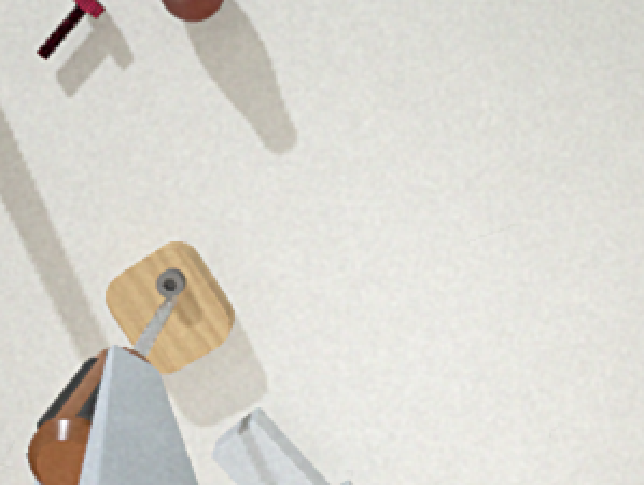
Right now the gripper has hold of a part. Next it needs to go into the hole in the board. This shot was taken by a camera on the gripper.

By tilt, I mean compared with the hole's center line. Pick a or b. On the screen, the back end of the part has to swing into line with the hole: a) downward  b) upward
b
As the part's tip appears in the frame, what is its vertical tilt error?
Tip tilted up
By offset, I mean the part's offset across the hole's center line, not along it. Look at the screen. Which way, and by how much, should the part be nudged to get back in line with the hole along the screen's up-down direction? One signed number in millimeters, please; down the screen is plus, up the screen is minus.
-3 mm
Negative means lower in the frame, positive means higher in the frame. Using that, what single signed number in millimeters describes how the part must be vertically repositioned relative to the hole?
+3 mm
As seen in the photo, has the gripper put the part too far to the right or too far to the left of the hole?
It has put it too far to the right.
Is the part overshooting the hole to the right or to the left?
right
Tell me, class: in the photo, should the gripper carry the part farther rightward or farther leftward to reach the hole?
It should carry it farther leftward.
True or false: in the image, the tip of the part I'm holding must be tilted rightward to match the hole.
True
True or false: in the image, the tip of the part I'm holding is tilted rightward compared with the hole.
False
